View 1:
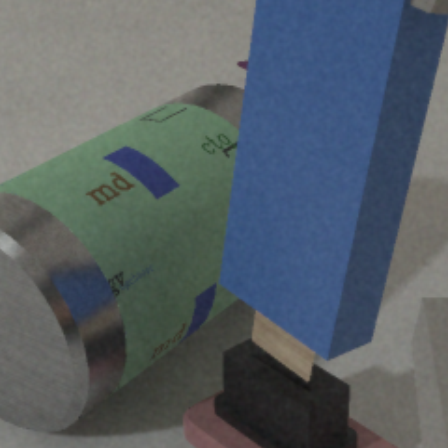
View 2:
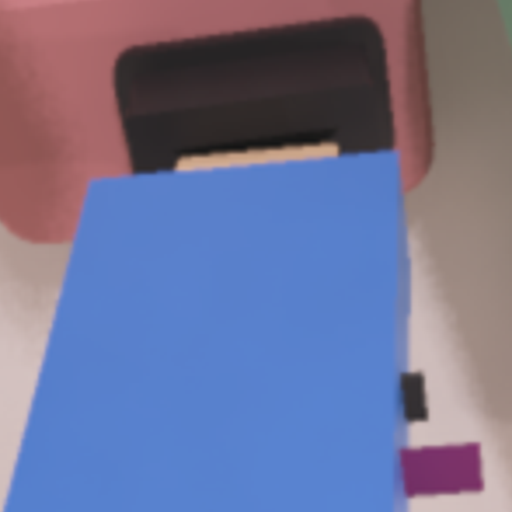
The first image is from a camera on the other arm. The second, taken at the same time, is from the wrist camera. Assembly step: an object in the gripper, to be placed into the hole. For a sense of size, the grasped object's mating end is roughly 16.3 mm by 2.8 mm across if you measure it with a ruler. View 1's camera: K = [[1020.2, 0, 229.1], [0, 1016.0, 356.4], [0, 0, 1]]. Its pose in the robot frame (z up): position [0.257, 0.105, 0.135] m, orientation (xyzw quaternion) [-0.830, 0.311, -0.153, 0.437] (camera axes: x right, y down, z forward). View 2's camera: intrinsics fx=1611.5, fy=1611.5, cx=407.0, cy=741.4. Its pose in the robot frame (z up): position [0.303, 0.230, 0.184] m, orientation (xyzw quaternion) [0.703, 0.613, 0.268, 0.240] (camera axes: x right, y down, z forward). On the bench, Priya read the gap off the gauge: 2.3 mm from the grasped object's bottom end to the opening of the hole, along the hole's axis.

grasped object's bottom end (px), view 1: (284, 358)
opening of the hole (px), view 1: (284, 369)
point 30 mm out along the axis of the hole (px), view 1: (287, 231)
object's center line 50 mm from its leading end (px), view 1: (329, 112)
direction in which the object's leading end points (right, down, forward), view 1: [-0.12, 0.81, 0.57]
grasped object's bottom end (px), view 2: (260, 163)
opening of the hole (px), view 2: (258, 154)
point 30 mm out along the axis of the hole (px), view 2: (262, 288)
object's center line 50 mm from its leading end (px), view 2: (221, 475)
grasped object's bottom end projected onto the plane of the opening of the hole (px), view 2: (260, 154)
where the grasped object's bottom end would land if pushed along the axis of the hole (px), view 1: (284, 368)

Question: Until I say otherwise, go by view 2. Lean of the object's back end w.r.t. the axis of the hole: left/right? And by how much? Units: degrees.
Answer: left, 5°

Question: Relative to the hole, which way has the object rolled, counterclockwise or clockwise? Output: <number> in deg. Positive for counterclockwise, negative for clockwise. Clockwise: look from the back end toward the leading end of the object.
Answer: 0

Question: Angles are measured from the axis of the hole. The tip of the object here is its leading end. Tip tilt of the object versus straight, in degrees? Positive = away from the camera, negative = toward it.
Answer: -6°

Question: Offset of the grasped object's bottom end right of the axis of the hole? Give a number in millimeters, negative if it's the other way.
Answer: 0.2
